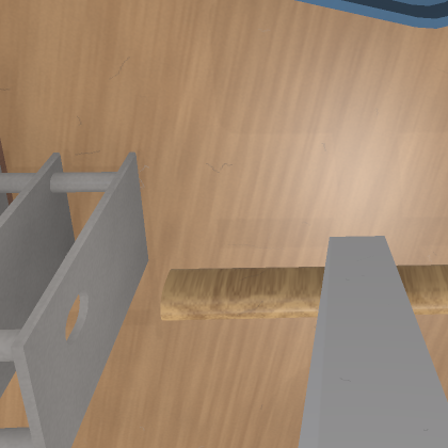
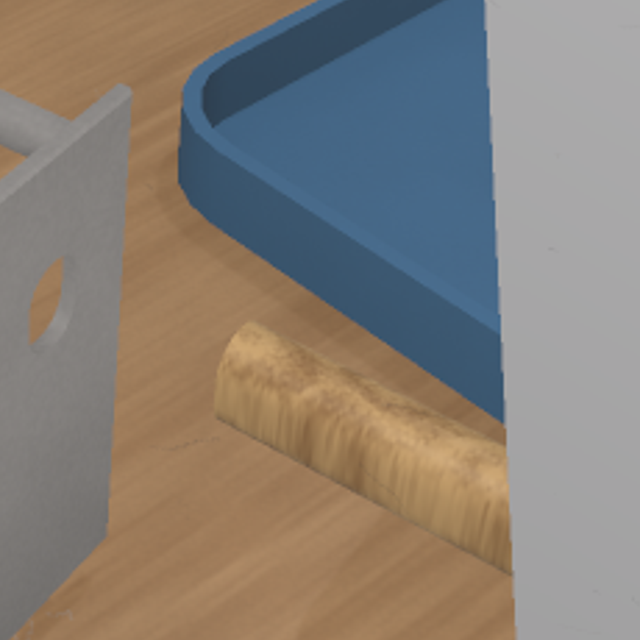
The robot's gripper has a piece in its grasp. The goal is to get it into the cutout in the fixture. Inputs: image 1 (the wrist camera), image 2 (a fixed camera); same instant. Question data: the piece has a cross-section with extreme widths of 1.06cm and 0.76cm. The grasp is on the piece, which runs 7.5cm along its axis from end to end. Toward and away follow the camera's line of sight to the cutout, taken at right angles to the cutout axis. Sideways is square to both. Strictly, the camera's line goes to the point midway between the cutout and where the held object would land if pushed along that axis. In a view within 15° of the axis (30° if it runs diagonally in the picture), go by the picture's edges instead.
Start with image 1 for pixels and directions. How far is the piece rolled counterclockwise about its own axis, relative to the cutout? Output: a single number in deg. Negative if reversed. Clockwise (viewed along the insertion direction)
-0.4
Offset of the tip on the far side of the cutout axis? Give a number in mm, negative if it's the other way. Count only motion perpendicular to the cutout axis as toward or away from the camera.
-2
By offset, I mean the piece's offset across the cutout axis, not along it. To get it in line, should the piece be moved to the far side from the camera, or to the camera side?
To the far side from the camera, 2 mm.
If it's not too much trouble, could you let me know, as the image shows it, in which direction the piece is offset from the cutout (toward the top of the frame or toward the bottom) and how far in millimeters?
Toward the top of the frame, 4 mm
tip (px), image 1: (167, 294)
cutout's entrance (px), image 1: (77, 316)
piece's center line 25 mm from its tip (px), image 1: (291, 291)
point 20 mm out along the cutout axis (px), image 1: (178, 313)
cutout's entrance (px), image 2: (53, 304)
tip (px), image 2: (236, 370)
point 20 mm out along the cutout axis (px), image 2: (233, 397)
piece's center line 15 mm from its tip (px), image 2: (382, 445)
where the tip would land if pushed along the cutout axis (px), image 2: (77, 290)
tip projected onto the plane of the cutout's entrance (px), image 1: (76, 296)
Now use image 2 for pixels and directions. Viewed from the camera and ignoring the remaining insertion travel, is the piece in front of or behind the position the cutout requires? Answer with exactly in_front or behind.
behind
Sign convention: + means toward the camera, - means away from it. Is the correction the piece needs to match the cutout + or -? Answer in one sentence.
The correction is +.
